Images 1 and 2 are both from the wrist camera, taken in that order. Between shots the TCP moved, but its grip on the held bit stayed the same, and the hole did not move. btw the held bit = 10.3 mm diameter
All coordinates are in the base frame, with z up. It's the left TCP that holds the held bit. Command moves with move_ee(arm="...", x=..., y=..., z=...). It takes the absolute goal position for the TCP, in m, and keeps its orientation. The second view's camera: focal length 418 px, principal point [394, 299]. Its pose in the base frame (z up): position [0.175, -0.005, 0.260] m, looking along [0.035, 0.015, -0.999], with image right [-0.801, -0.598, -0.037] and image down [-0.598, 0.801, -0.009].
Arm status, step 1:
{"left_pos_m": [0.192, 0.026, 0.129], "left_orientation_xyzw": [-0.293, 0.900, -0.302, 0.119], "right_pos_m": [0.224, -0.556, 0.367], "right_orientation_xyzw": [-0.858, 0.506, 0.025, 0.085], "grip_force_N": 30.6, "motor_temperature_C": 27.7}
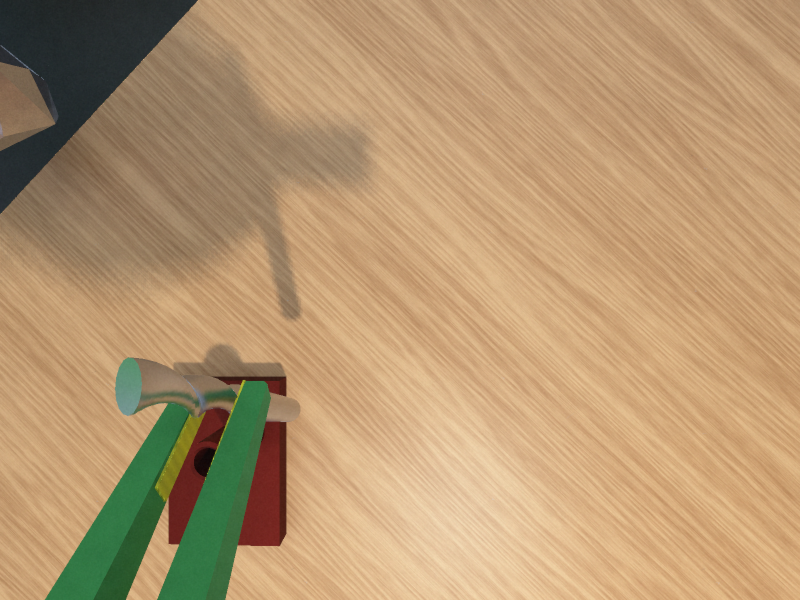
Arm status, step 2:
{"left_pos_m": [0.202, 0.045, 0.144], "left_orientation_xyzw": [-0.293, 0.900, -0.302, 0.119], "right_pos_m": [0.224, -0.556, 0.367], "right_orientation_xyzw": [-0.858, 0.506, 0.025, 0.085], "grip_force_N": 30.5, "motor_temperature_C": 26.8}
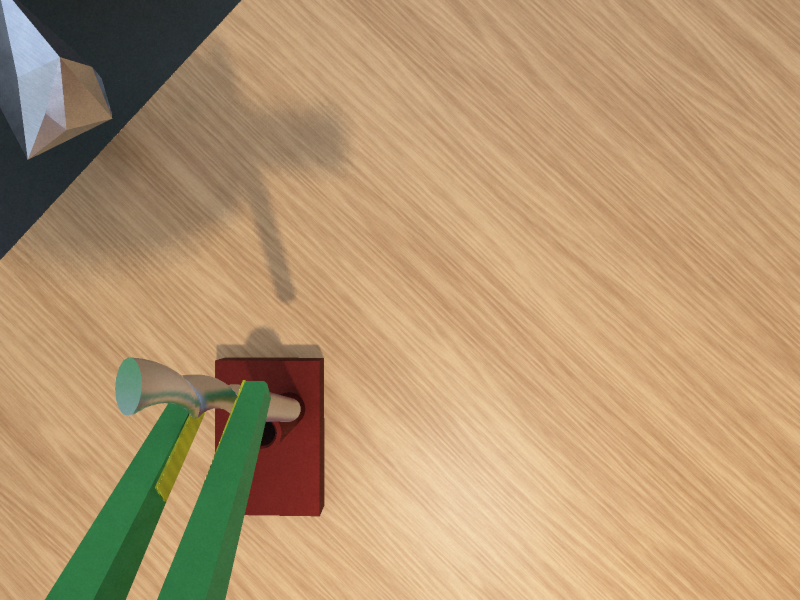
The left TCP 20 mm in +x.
move_ee(arm="left", x=0.222, y=0.045, z=0.144)
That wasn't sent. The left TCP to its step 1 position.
move_ee(arm="left", x=0.192, y=0.026, z=0.129)
